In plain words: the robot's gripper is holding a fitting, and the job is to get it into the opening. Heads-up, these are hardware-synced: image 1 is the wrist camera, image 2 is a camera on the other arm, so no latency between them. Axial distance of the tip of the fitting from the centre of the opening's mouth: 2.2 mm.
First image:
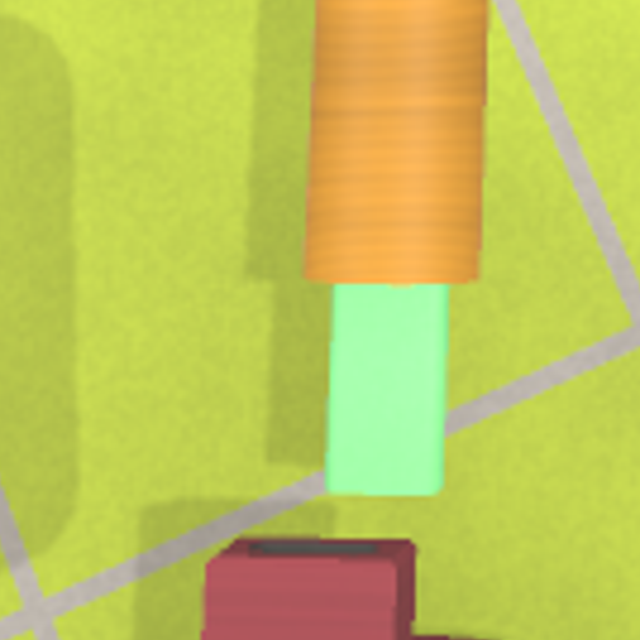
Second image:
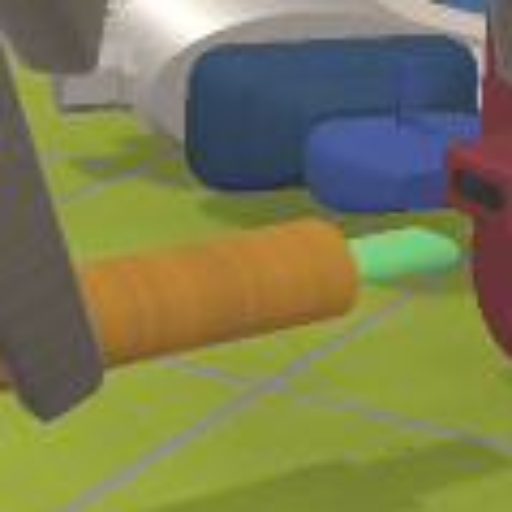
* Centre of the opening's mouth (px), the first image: (314, 547)
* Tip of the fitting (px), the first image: (383, 491)
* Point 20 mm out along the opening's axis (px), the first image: (329, 205)
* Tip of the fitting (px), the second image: (436, 245)
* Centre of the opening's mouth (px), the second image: (476, 189)
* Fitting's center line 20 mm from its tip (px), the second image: (258, 281)
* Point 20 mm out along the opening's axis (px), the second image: (299, 223)
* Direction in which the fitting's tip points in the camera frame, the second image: [0.72, -0.13, 0.68]
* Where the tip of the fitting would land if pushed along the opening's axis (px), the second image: (454, 241)
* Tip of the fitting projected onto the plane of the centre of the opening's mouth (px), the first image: (382, 526)

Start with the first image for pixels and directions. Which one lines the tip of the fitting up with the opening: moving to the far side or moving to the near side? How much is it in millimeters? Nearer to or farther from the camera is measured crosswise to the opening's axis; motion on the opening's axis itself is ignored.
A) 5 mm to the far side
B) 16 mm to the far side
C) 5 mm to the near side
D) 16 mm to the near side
C

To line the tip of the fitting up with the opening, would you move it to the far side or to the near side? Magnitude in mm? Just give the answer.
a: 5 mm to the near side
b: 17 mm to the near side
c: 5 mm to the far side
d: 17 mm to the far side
a

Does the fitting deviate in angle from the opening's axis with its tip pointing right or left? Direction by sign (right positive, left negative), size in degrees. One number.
0

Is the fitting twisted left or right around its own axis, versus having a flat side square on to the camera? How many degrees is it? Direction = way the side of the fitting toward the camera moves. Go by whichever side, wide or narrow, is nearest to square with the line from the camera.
Left, 9 degrees

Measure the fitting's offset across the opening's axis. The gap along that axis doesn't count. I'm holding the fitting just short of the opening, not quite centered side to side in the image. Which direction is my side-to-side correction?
Leftward.

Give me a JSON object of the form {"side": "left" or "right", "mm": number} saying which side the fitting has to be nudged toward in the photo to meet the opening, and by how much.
{"side": "left", "mm": 4}

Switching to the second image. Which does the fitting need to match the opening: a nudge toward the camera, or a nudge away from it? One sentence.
It needs a nudge toward the camera.

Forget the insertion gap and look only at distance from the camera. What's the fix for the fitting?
Move it toward the camera.
